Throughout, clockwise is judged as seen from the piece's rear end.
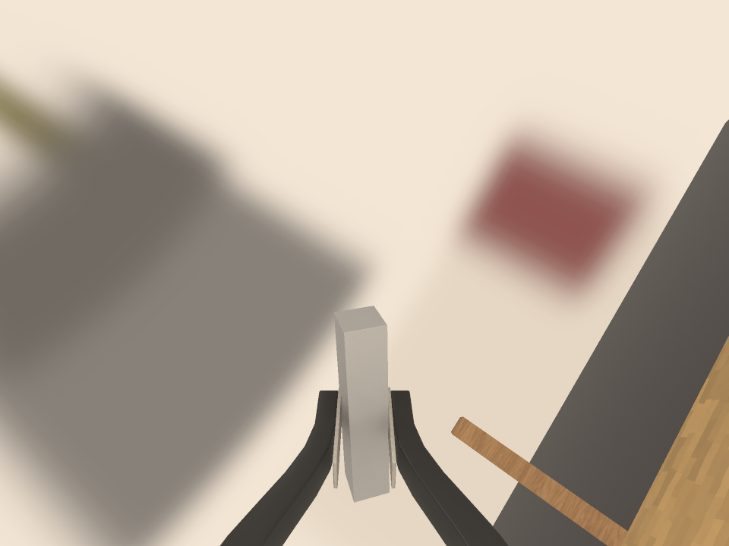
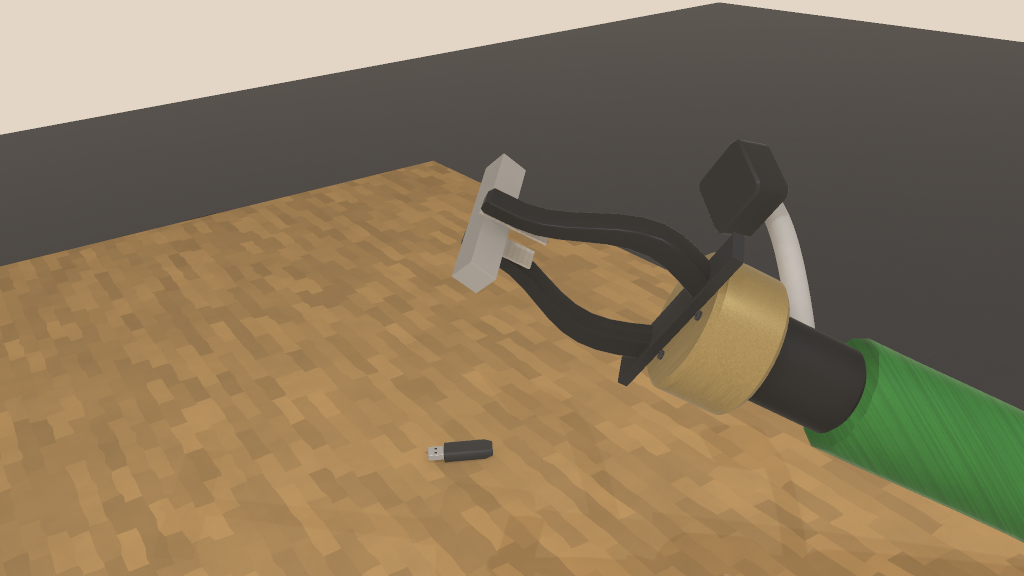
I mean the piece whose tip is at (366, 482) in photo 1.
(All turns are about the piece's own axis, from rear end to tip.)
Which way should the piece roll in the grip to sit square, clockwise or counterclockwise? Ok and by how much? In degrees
clockwise, 16 degrees

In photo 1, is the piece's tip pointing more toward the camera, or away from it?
away

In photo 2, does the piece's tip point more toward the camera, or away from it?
toward
